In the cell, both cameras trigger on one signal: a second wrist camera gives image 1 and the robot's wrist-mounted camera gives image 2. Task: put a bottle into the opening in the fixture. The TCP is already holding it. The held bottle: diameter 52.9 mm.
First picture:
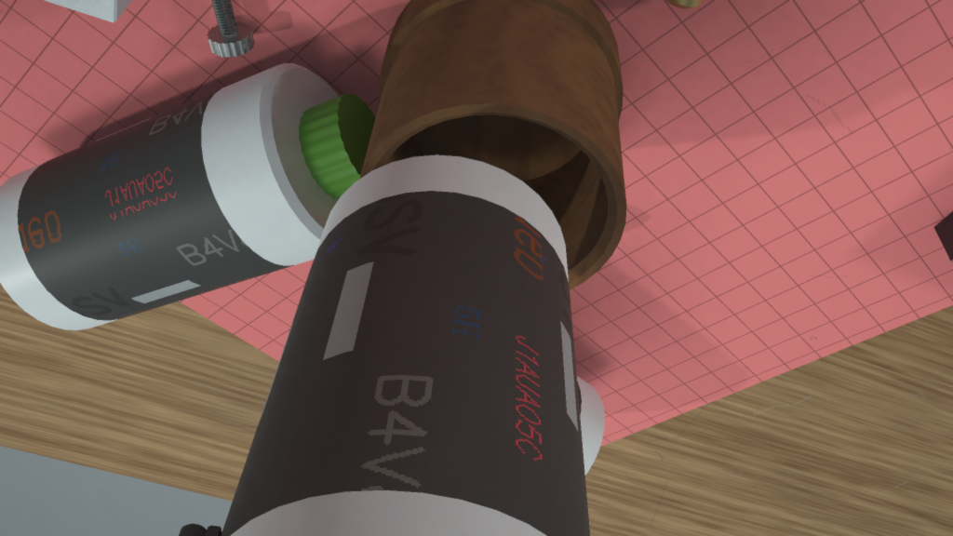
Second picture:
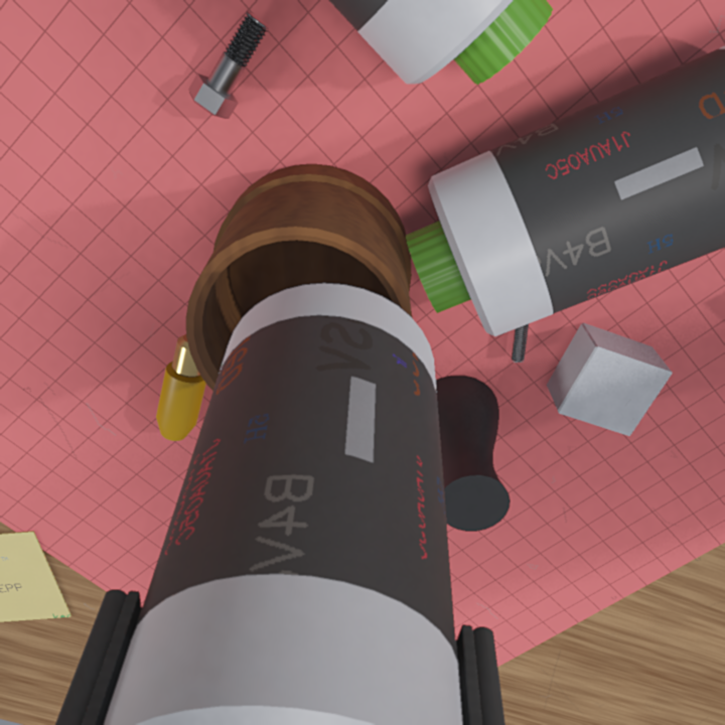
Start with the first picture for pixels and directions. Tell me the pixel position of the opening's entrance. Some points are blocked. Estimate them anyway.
(490, 217)

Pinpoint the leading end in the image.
(444, 256)

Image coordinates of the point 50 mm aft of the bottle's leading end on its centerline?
(423, 434)

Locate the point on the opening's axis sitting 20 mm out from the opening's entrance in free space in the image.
(485, 279)

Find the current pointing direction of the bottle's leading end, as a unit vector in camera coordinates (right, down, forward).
[0.04, -0.60, 0.80]

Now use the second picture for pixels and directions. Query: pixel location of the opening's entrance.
(299, 337)

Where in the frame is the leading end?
(330, 368)

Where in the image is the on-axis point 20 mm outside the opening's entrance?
(292, 373)

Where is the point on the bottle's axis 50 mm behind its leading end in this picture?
(312, 522)

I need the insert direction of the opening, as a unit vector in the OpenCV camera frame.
[0.01, -0.48, 0.88]

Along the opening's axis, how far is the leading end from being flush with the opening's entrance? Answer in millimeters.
15.0 mm

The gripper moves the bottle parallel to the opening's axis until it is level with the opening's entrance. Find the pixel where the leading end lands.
(333, 342)

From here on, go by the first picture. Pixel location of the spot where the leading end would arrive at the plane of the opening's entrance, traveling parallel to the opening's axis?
(450, 210)

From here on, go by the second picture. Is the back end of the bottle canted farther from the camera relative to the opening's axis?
yes

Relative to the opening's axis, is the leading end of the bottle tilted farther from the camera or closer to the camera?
closer

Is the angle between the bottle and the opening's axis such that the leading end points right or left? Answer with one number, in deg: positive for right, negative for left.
0

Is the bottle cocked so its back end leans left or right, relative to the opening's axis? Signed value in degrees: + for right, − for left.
0

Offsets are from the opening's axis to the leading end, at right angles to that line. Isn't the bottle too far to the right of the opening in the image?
Yes

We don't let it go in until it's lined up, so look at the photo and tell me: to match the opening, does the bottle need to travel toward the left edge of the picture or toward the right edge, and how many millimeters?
Toward the left edge, 9.3 mm

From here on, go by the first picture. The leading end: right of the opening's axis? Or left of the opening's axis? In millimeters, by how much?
left, 9.3 mm

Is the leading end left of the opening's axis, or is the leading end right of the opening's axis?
left
